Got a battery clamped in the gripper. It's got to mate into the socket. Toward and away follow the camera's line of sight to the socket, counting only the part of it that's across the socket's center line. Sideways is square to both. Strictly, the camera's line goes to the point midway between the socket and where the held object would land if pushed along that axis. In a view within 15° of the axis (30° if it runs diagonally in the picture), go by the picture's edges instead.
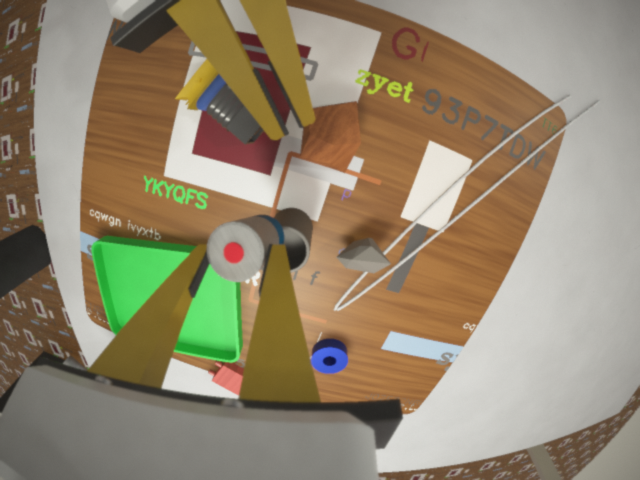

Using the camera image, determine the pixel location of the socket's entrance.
(284, 250)
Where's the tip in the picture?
(262, 236)
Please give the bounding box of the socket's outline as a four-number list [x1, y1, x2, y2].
[262, 229, 306, 270]
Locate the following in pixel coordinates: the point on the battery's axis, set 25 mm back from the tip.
(250, 243)
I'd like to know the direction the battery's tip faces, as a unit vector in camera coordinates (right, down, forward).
[0.06, -0.15, 0.99]
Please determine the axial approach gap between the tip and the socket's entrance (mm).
3
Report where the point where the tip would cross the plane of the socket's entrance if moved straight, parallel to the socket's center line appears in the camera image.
(263, 235)
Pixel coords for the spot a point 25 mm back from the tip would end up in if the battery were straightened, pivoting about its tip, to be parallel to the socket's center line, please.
(253, 253)
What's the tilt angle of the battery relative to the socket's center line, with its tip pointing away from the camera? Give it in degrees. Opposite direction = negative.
10
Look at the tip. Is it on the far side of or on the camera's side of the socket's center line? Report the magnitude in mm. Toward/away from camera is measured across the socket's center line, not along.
4 mm to the camera's side
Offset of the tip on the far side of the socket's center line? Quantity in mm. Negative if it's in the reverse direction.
-4
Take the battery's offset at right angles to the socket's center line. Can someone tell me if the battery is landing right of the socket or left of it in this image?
It's landing left of it.
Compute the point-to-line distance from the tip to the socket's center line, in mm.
15
